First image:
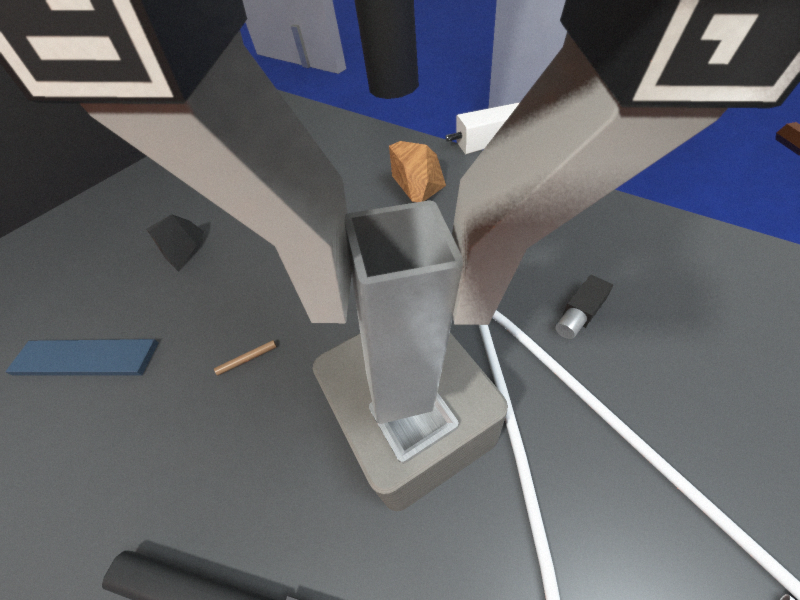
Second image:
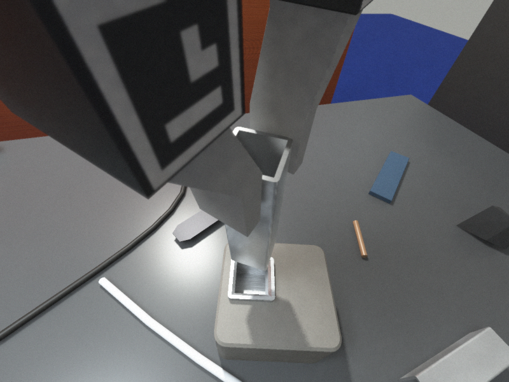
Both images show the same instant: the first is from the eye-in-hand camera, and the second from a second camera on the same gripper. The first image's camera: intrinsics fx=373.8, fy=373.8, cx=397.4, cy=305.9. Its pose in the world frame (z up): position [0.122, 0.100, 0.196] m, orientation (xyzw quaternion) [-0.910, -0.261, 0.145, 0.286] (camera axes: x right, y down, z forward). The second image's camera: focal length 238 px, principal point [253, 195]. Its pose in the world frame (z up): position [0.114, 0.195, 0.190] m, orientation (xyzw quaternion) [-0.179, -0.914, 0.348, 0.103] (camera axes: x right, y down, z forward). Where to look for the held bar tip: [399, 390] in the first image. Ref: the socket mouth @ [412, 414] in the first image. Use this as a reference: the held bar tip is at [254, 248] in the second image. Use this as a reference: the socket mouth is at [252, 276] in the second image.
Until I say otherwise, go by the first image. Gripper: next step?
Swing the held bar's upper end 7° left, pivoting on its tip. Turn it 16° counterclockwise, as seen from its upper end. Move the held bar 2.6 mm right and 1.7 mm away from the camera. Then push it straight in.
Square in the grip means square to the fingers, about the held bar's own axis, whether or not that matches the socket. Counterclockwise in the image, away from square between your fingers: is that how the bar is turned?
Yes
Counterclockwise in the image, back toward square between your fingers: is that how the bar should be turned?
No
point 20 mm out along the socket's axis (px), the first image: [407, 394]
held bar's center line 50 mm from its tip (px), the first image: [400, 303]
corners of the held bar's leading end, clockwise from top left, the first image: [365, 371], [419, 359], [435, 410], [377, 424]
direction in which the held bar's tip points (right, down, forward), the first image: [0.00, 0.60, 0.80]
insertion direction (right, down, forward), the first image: [0.11, 0.60, 0.79]
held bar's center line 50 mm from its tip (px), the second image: [254, 193]
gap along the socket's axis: 28.8 mm
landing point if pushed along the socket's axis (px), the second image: [251, 271]
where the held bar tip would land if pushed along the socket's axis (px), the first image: [407, 419]
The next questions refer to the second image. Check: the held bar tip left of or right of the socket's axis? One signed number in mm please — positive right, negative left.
-1.1
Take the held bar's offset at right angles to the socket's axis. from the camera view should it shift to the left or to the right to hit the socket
to the right
